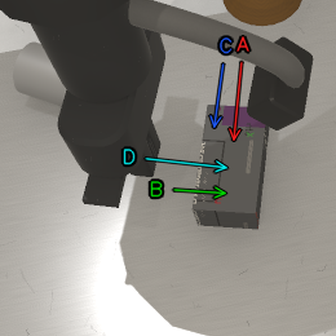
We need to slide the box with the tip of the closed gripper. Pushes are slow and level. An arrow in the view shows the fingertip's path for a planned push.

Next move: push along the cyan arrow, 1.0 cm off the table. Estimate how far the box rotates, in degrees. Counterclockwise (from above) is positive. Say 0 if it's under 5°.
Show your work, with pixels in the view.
The push goes from (145, 158) to (226, 167).
In the view, it goes mostly right.
The center of mass is at (232, 166).
The push's line passes through the center of mass.
Pushing right, through the center of mass, slides it with almost no turn.
Answer: 0
